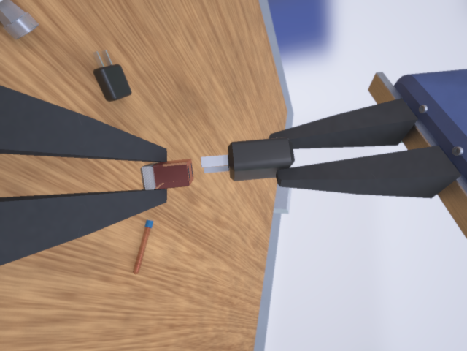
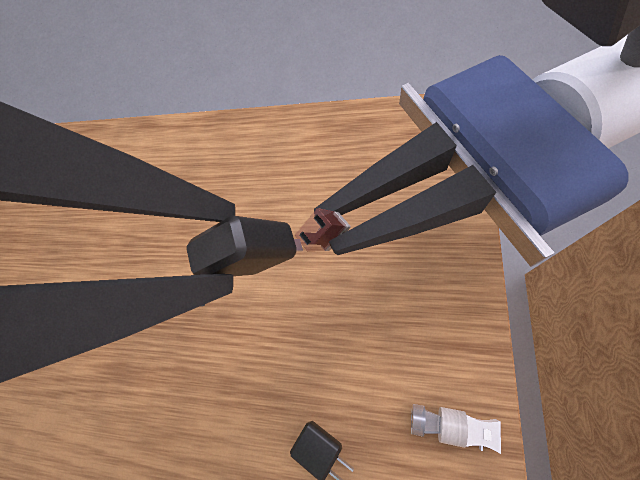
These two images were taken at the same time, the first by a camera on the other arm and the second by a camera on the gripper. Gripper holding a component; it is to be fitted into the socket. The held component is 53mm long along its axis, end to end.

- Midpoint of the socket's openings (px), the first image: (190, 171)
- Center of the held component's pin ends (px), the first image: (202, 165)
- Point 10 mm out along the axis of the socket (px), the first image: (208, 169)
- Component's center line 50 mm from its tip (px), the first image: (282, 158)
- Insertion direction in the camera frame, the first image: [-0.99, 0.10, -0.03]
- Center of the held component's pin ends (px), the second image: (291, 249)
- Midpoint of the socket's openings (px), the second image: (312, 229)
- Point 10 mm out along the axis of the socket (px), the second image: (301, 228)
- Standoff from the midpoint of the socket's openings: 5.5 mm
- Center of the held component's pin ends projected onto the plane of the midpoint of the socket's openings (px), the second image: (297, 249)
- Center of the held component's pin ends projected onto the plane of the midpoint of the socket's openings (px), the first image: (193, 166)

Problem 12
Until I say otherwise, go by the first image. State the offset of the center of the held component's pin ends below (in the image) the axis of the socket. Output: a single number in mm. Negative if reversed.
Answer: -2.8

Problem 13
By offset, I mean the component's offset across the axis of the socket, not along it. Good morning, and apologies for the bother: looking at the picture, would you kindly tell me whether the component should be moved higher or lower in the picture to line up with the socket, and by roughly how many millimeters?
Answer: Lower, by 2.8 mm

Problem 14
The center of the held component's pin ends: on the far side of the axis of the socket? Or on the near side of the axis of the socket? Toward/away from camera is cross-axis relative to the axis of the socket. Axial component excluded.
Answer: Far side

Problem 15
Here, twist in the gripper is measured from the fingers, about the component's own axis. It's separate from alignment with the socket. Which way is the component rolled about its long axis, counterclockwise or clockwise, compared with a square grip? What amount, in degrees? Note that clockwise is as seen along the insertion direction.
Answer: Counterclockwise, 21°

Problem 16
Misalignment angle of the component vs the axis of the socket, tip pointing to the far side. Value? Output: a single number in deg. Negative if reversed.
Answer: 1

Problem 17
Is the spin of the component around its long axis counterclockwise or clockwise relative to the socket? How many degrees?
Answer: Clockwise, 23°

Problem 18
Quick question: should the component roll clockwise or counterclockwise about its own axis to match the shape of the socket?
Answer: Counterclockwise
